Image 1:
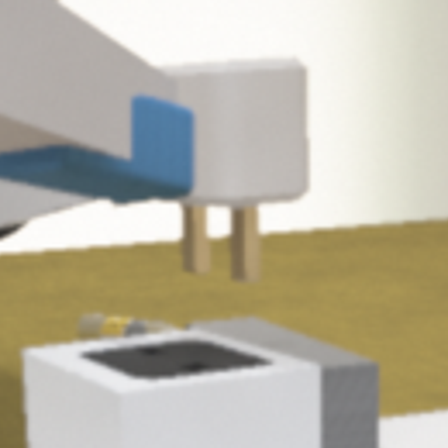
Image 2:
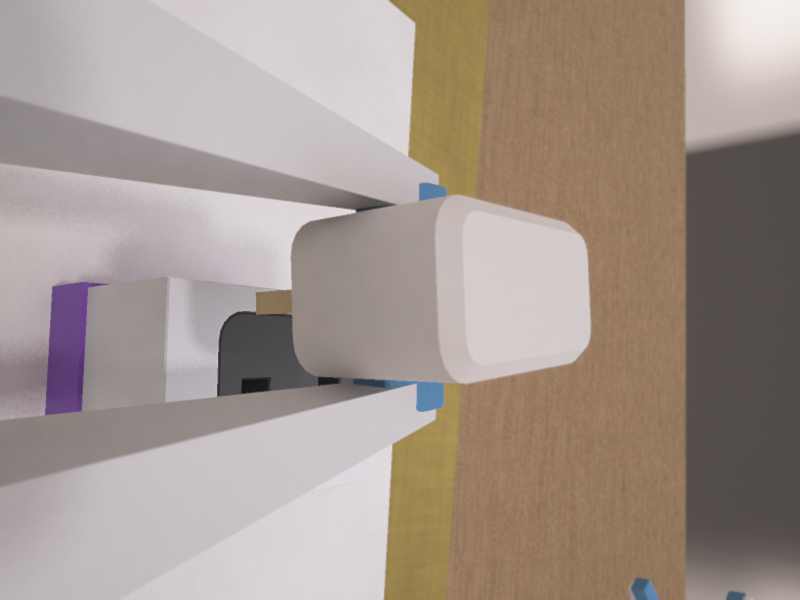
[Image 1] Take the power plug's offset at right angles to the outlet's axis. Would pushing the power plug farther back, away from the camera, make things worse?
Yes
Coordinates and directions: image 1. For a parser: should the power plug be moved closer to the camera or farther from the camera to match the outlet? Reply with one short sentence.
It should be moved closer to the camera.
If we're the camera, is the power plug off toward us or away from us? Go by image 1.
away from us
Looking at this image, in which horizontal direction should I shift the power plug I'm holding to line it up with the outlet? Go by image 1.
To the left.
